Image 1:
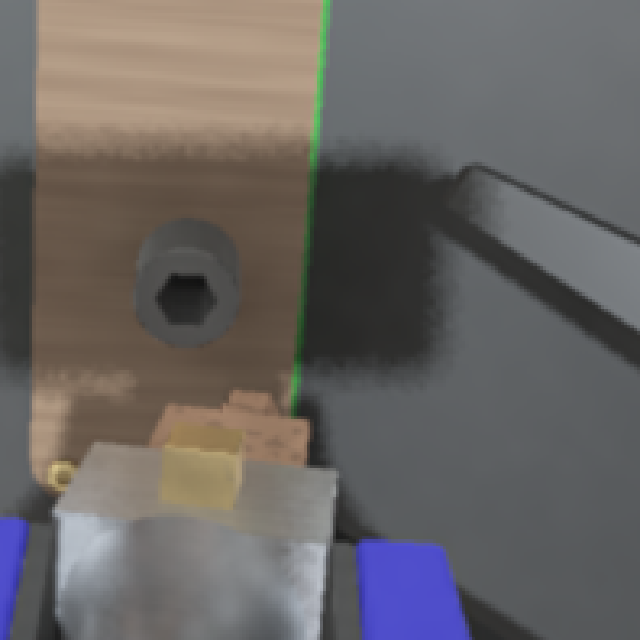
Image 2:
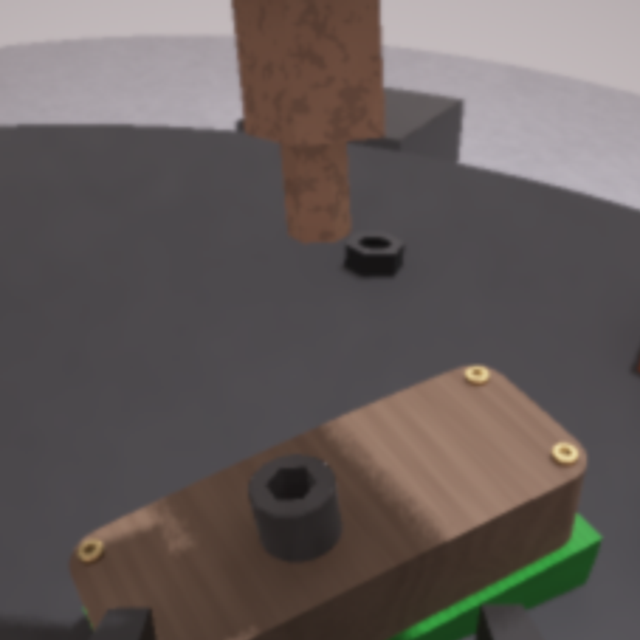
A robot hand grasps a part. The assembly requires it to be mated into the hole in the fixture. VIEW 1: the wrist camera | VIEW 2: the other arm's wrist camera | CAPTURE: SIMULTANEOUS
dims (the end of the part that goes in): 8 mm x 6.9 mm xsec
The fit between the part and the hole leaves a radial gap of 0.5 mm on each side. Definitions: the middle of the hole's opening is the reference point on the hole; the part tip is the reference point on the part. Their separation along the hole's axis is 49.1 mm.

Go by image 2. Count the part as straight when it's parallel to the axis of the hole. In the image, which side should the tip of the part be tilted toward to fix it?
Right

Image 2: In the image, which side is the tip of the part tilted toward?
Left
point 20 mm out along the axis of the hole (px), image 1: (180, 362)
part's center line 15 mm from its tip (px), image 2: (312, 123)
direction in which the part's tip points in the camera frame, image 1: [0.16, -0.19, 0.97]
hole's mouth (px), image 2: (291, 483)

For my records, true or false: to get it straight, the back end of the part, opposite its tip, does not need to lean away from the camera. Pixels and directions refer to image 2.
True

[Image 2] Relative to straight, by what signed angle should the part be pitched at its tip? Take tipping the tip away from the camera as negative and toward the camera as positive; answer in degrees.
-10°
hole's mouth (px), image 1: (186, 299)
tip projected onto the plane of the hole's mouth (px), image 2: (353, 494)
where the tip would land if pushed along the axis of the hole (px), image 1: (247, 252)
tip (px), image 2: (319, 235)

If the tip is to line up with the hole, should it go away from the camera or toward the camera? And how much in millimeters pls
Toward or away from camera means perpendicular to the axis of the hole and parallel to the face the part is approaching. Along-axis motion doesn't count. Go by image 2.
4.9 mm away
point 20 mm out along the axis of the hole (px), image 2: (272, 395)
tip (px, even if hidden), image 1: (249, 420)

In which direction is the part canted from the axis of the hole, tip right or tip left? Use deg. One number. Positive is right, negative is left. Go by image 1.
7

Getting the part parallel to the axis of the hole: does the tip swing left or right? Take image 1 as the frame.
left

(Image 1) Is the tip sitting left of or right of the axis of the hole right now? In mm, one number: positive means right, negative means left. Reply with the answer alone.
8.5
